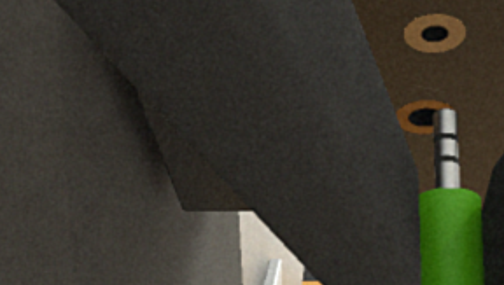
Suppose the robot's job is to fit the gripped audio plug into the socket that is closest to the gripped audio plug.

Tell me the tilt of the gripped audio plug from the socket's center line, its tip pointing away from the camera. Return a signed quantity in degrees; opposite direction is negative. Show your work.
Tip at [445, 112]
20 mm back along its center line: [448, 241]
If it were straight, that would be at [449, 237]
The difference has a component of 3.7 px farther from the camera
At about 3.02 px/mm, that's 3.7 / 3.02 = 1.2 mm
Its back end leans asin(1.2 / 20) = 3° that way, so its tip points closer to the camera
=> -3
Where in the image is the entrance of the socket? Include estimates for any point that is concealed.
[434, 33]
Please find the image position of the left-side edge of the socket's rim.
[420, 34]
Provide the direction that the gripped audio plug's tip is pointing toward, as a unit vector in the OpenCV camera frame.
[0.00, -0.95, 0.31]
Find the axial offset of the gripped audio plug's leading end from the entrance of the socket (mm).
13.7
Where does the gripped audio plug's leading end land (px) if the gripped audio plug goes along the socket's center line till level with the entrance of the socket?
[442, 33]
